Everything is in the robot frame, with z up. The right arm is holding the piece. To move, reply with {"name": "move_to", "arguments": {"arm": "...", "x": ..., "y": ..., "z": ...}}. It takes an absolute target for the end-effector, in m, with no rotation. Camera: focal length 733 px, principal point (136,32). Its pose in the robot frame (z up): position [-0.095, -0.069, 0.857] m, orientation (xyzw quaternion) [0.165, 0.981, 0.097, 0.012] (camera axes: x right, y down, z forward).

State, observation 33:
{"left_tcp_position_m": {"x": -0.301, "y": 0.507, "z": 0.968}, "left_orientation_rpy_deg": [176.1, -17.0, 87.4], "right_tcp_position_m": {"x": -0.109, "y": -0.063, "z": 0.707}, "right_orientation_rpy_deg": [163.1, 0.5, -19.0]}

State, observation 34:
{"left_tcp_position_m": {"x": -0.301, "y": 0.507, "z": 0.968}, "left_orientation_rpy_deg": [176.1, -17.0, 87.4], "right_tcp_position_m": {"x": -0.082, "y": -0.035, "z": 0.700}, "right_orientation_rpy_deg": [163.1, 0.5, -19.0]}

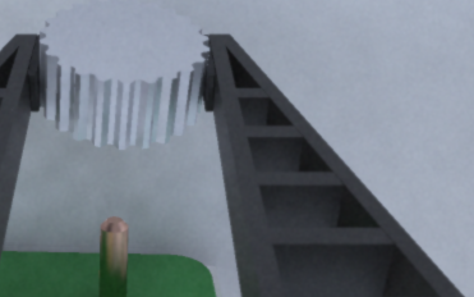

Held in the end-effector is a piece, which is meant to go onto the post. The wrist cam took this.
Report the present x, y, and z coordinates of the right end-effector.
{"x": -0.082, "y": -0.035, "z": 0.700}
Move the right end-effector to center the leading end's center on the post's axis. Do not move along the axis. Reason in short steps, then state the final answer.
Now at {"x": -0.082, "y": -0.035, "z": 0.700}
Move by {"x": 0.001, "y": 0.000, "z": -0.005}
x: -0.082 + 0.001 = -0.081
y: -0.035 + 0.000 = -0.035
z: 0.700 - 0.005 = 0.695
Final answer: {"name": "move_to", "arguments": {"arm": "right", "x": -0.081, "y": -0.035, "z": 0.695}}
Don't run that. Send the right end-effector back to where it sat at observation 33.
{"name": "move_to", "arguments": {"arm": "right", "x": -0.109, "y": -0.063, "z": 0.707}}
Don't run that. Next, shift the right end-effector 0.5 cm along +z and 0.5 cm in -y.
{"name": "move_to", "arguments": {"arm": "right", "x": -0.082, "y": -0.040, "z": 0.705}}
